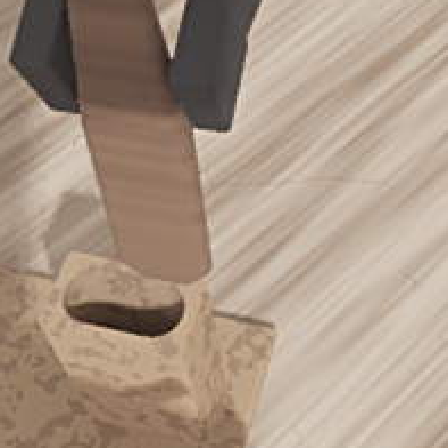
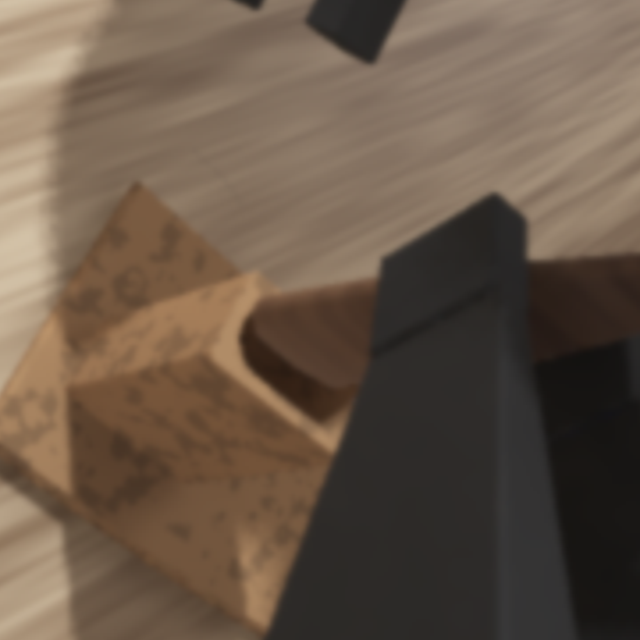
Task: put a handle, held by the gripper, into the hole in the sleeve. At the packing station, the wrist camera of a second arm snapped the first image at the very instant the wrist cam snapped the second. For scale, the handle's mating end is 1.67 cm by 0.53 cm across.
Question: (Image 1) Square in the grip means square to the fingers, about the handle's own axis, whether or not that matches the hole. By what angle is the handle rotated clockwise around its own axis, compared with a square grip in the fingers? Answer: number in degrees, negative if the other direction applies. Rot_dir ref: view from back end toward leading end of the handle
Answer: 3
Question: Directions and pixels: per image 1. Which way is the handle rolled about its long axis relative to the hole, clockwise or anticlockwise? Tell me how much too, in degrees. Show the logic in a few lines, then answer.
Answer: Across its leading end, its midline runs from (141, 268) to (195, 279)
Matched to the hole, that would run from (141, 268) to (195, 279)
So it's rolled about 0°
Answer: 0°
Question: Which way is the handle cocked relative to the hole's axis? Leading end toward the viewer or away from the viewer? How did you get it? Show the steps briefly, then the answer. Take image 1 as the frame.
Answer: Leading end at (168, 273)
50 mm back along its center line: (120, 47)
If it were straight, that would be at (115, 74)
The difference has a component of 26.4 px away from the viewer
At about 5.64 px/mm, that's 26.4 / 5.64 = 4.7 mm
Its back end leans asin(4.7 / 50) = 5° that way, so its leading end points toward the viewer
Answer: Toward
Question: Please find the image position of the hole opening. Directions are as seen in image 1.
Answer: (123, 302)
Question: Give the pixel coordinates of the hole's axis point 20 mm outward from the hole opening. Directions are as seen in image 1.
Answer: (101, 242)
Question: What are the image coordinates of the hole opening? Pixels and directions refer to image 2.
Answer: (301, 368)
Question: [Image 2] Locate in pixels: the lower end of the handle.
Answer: (283, 343)
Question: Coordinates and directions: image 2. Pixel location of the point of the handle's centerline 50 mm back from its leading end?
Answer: (560, 304)
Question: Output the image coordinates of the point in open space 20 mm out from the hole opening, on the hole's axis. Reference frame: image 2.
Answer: (395, 346)
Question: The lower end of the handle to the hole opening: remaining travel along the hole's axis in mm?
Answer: 7.9 mm
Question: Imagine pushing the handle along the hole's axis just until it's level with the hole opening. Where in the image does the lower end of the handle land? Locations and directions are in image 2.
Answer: (248, 351)
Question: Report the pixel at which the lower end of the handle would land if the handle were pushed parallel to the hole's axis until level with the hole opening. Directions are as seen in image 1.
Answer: (174, 296)
